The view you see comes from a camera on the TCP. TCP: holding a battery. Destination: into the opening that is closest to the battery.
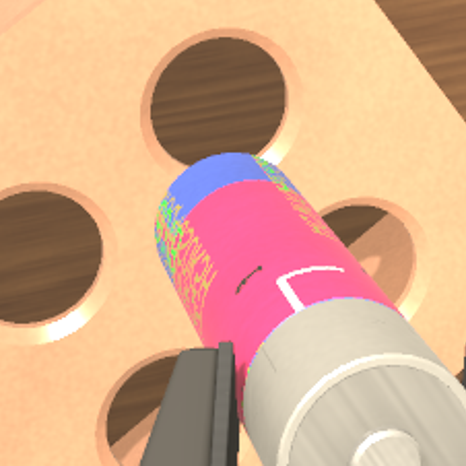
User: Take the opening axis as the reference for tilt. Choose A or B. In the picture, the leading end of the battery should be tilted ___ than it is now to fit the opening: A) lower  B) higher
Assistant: B

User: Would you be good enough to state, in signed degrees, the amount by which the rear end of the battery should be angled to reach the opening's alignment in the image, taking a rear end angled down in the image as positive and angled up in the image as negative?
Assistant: +3°

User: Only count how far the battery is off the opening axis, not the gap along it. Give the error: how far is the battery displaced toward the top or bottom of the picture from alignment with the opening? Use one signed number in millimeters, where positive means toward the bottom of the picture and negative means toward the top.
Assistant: +5.0 mm

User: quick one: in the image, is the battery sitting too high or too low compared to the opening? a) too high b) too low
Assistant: b

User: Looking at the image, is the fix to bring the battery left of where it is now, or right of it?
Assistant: The fix is to bring it right.
